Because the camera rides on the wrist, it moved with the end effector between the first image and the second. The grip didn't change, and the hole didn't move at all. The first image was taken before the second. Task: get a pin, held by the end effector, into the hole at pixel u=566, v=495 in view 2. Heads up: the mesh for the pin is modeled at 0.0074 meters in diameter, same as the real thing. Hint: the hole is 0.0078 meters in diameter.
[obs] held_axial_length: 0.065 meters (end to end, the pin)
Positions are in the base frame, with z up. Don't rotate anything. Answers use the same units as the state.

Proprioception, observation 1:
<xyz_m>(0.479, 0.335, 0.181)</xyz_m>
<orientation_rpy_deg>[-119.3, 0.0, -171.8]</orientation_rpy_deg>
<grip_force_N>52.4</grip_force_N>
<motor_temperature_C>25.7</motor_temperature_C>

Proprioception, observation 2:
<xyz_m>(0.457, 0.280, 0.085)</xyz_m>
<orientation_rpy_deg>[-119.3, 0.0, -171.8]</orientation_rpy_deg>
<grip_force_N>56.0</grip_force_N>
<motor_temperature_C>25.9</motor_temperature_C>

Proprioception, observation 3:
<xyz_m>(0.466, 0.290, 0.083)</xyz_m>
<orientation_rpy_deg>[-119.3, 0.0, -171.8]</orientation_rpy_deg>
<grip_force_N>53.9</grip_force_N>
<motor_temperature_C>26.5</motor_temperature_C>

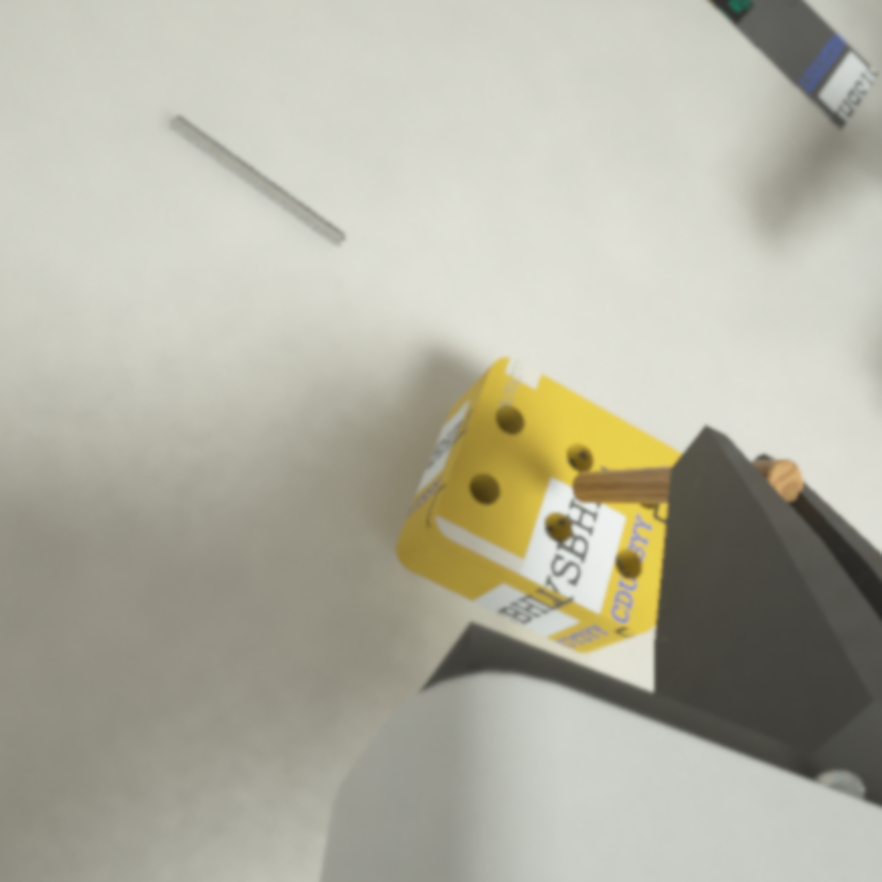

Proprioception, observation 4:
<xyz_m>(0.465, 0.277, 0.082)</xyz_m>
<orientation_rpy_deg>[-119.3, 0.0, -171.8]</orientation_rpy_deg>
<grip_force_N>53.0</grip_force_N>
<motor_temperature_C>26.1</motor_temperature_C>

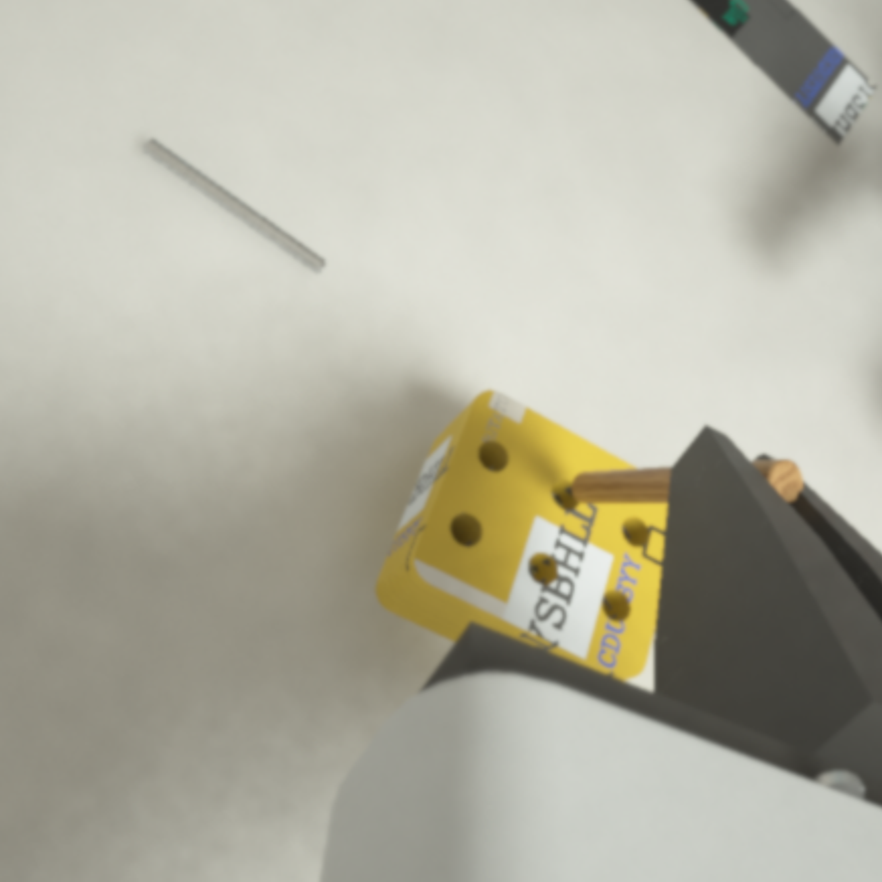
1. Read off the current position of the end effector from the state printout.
(0.465, 0.277, 0.082)

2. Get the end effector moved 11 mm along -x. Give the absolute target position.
(0.454, 0.277, 0.082)

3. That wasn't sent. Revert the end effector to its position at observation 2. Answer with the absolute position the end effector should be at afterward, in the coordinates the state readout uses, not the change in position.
(0.457, 0.280, 0.085)
